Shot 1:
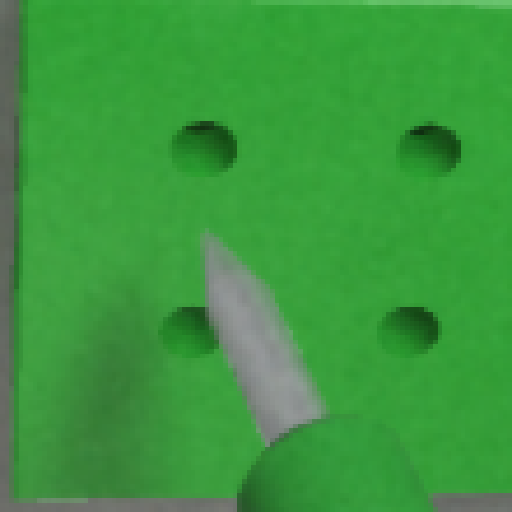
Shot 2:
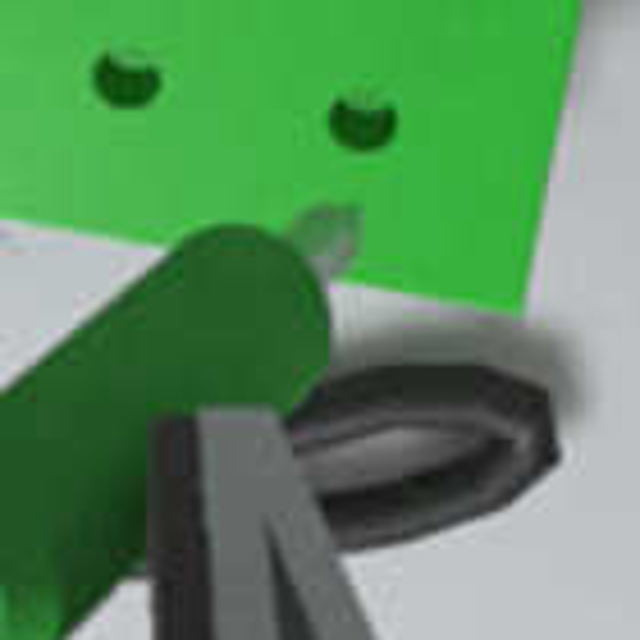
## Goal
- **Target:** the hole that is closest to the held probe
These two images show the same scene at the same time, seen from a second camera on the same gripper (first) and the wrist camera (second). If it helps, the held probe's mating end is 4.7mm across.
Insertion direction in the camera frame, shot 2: [0.16, -0.31, 0.94]
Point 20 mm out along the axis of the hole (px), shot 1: (220, 310)
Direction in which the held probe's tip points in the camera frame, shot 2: [0.40, -0.09, 0.91]
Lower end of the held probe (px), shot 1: (206, 234)
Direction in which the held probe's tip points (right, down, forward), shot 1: [-0.39, -0.65, 0.65]
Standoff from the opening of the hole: 11.4 mm
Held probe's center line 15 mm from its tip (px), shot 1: (277, 386)
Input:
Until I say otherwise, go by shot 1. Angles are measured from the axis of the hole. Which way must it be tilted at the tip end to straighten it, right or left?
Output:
right
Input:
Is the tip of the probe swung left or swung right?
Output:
It's swung left.
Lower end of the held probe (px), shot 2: (359, 208)
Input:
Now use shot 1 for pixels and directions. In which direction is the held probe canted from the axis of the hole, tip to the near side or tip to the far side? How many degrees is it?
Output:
12 degrees to the near side
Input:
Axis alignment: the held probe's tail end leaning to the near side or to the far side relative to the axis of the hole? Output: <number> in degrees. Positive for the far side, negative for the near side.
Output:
12
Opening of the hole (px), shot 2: (362, 121)
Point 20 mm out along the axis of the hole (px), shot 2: (345, 270)
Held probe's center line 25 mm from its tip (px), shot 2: (234, 324)
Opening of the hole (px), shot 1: (203, 149)
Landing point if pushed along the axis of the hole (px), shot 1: (197, 146)
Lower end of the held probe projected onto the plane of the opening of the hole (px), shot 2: (369, 126)
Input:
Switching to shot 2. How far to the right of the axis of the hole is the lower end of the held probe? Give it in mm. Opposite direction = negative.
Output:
0.5
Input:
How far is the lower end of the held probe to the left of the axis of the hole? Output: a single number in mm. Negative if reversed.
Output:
-0.5
